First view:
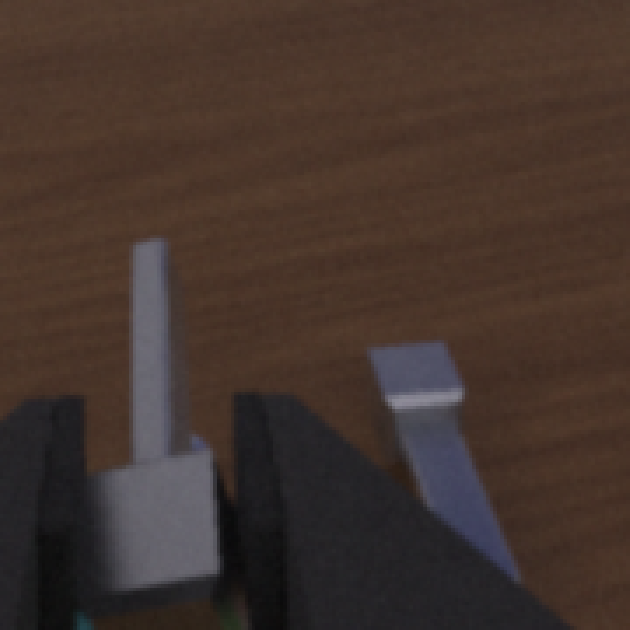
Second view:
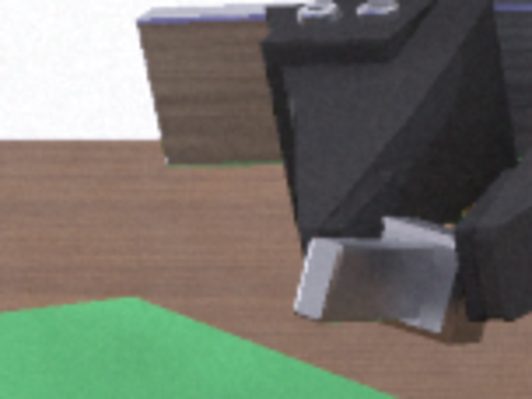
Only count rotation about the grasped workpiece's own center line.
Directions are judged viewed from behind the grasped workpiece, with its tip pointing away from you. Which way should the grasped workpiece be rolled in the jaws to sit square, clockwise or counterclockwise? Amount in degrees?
Clockwise, 16°
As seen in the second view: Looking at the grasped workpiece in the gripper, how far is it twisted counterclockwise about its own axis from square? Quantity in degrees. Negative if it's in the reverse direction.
-16
